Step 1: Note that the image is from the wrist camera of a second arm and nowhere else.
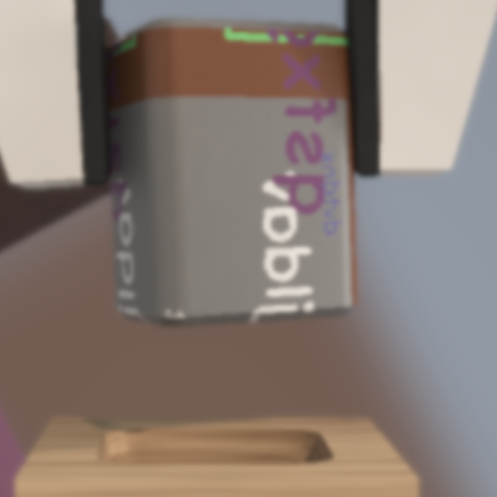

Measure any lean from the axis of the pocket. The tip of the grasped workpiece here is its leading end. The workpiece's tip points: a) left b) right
b
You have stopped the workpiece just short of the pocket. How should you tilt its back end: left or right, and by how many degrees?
Right, 2°
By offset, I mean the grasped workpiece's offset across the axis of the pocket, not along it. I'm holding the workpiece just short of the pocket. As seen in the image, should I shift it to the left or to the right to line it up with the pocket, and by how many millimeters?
To the left, 2.0 mm
